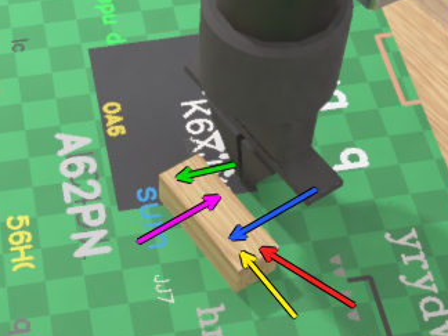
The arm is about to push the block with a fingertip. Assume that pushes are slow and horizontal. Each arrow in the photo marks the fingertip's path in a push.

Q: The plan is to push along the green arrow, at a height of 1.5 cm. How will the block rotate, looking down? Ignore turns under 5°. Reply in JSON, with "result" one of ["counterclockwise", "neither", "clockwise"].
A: {"result": "counterclockwise"}
